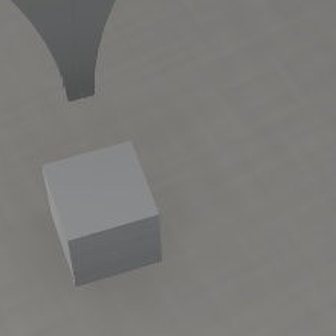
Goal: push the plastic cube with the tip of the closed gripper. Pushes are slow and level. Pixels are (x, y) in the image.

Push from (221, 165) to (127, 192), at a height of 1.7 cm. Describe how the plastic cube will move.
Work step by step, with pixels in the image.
In the image, it goes mostly left.
The center of mass is at (103, 214). Projected to the push's height, it's at (101, 199).
The push's line passes through the center of mass.
Pushing left, through the center of mass, slides it with almost no turn.
Answer: It slides along with almost no turn.
